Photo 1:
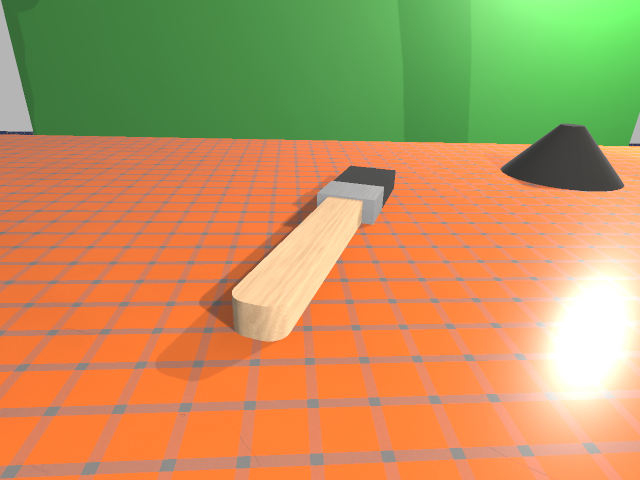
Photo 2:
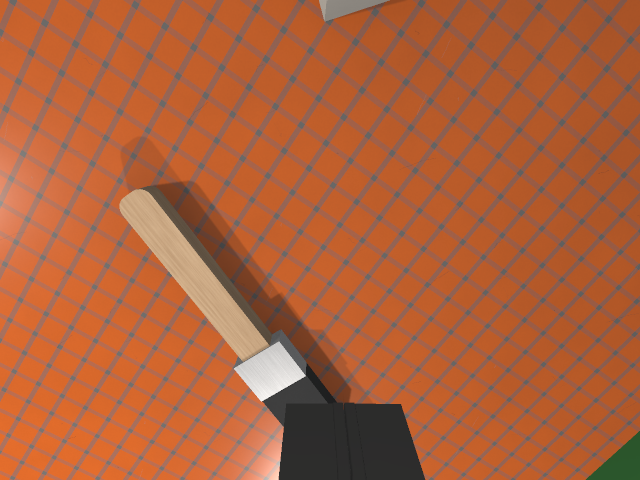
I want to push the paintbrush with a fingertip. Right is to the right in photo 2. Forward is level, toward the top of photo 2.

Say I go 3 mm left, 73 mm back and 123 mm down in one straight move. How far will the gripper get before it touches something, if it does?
About 129 mm
